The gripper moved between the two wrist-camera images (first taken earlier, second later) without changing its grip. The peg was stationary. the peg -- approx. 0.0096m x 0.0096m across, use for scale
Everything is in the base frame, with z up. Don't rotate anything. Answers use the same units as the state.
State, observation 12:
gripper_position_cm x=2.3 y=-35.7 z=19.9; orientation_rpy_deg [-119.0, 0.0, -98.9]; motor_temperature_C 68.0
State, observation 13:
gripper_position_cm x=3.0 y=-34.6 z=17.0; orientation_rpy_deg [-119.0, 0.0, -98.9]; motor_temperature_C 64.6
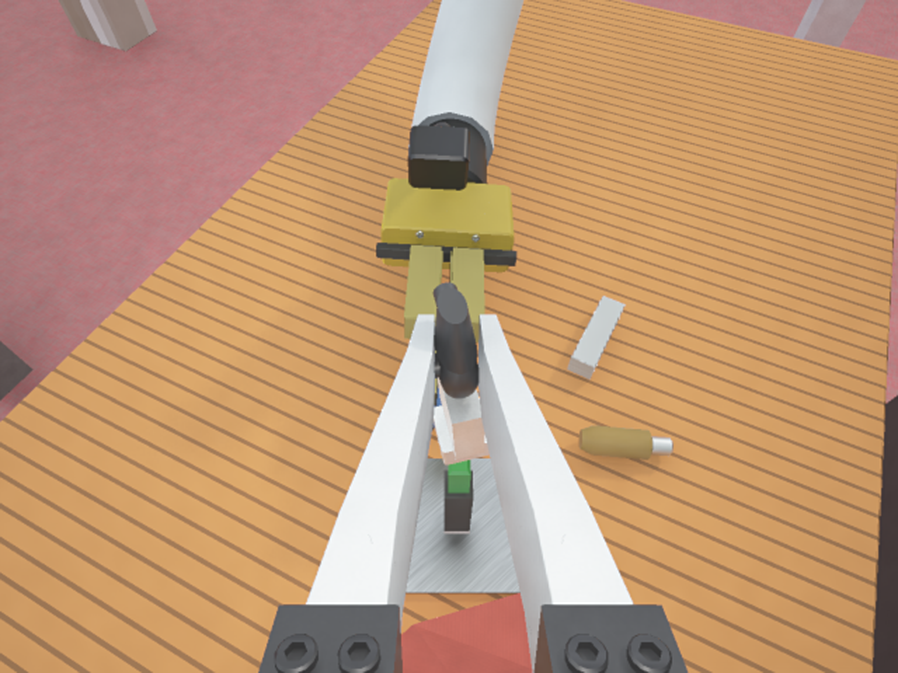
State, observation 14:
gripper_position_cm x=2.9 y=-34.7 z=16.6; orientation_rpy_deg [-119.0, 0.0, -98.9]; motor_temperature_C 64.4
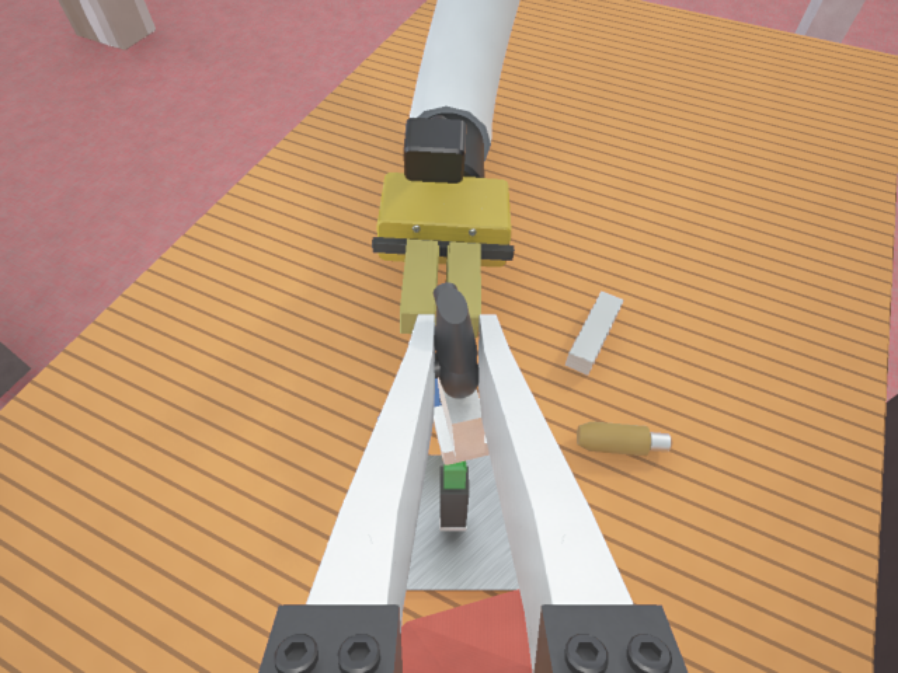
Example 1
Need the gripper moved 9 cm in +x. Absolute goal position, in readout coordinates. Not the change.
x=11.9 y=-34.7 z=16.6
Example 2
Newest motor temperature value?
64.4 C
